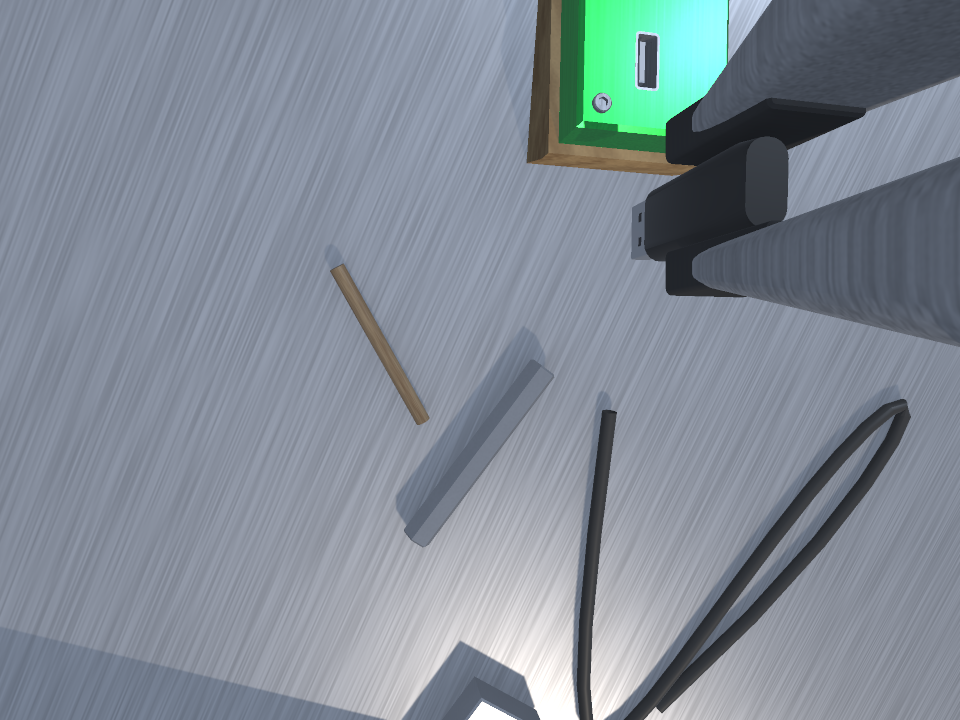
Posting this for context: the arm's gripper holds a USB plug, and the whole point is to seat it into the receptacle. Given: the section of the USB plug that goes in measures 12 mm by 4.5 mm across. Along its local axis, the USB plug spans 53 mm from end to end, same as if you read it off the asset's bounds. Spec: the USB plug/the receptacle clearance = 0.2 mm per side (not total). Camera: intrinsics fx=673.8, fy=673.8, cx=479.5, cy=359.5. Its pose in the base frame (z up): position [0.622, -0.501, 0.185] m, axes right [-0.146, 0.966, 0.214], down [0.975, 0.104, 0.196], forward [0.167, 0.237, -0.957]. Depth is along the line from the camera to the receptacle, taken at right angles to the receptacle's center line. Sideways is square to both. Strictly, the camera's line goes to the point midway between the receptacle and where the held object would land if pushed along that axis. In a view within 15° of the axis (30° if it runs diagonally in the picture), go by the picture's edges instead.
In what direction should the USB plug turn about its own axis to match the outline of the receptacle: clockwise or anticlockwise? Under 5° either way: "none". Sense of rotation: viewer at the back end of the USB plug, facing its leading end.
none
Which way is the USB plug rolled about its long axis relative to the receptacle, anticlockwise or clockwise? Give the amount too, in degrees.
Anticlockwise, 1°
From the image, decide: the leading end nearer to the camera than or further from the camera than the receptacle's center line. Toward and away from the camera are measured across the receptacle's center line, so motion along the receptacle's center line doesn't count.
Nearer
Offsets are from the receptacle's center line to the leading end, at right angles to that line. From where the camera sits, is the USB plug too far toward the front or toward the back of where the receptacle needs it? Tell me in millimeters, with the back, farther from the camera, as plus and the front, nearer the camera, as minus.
-25.8 mm
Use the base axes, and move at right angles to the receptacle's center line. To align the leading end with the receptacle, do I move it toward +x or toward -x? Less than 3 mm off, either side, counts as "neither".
-x
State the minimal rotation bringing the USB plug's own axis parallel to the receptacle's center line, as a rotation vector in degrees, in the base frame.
[-6, -3, -1]
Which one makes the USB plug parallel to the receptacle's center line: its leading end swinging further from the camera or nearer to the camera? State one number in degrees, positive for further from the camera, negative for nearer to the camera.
-6
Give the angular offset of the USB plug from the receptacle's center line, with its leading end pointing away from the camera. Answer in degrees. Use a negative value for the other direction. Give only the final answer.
+6
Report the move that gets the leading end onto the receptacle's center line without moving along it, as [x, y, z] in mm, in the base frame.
[-40.6, -0.9, -7.8]
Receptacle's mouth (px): x=647, y=61
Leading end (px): x=640, y=233
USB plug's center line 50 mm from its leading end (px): x=755, y=187
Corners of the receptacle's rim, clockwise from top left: x=638, y=33, x=657, y=36, x=656, y=88, x=637, y=86
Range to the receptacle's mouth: 17.7 cm
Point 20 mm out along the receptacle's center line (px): x=692, y=20
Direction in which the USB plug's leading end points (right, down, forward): [-0.12, -0.04, 0.99]
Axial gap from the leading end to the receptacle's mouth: 3.7 mm
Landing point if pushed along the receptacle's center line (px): x=633, y=236
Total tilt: 6°
